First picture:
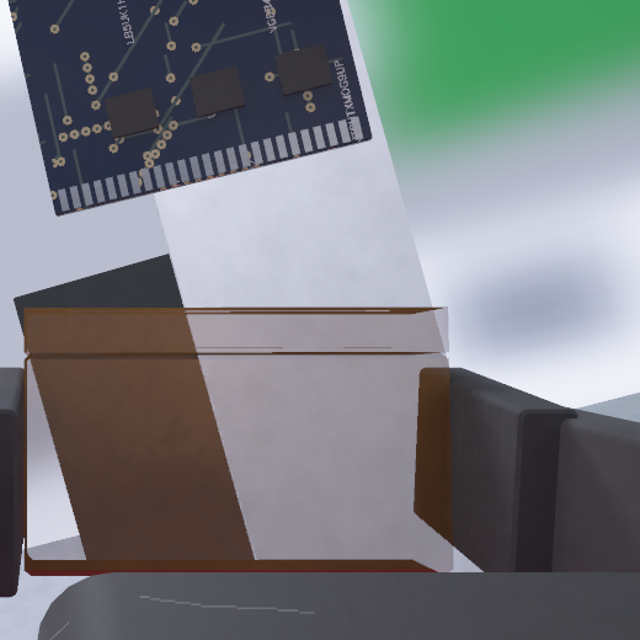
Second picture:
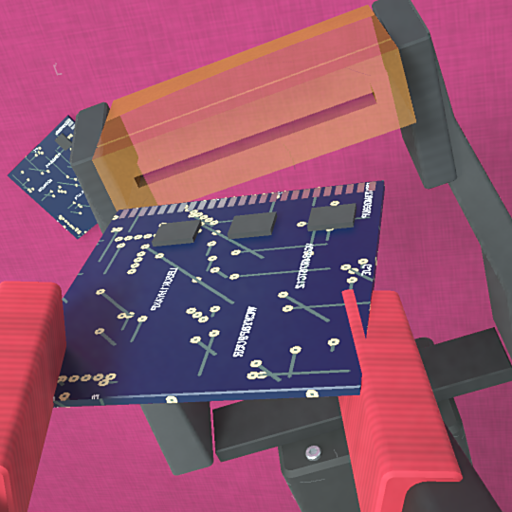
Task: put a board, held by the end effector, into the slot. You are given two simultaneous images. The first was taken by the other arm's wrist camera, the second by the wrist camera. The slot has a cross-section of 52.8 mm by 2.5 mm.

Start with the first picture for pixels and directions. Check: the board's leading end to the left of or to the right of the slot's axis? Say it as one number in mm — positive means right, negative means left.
-2.4
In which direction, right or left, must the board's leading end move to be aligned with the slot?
right
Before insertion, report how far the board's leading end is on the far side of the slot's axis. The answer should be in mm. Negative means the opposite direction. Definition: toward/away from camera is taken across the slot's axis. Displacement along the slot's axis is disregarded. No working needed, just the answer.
-3.1
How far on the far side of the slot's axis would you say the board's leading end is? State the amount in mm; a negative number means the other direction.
-3.1
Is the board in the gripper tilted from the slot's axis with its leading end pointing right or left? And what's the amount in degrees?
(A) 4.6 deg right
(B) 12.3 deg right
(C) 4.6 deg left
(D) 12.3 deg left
B
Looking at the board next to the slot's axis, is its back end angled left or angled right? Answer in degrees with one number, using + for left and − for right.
12.3
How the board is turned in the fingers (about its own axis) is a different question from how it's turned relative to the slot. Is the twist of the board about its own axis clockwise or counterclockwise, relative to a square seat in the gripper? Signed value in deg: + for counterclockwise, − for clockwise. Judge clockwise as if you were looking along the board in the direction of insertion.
15.2
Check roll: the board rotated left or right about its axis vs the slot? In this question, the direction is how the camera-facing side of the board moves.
left
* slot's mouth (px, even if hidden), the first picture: [227, 311]
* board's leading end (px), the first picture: [211, 178]
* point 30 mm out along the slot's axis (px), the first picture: [225, 130]
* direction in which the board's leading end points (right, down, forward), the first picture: [0.22, 0.97, -0.05]
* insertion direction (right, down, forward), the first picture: [0.00, 1.00, -0.05]
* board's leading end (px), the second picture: [246, 198]
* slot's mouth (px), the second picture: [252, 141]
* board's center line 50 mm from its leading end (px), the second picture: [182, 363]
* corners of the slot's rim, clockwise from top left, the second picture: [133, 177], [374, 91], [377, 103], [138, 188]
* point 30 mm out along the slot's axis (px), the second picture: [257, 200]
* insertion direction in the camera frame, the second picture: [-0.01, -0.55, 0.83]
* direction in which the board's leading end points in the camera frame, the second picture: [0.19, -0.60, 0.78]
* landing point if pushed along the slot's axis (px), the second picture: [243, 157]
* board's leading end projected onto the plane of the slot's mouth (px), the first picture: [212, 309]
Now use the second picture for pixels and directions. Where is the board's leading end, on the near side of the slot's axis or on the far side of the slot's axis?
far side
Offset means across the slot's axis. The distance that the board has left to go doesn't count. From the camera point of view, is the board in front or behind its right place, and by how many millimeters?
Behind, 3.3 mm
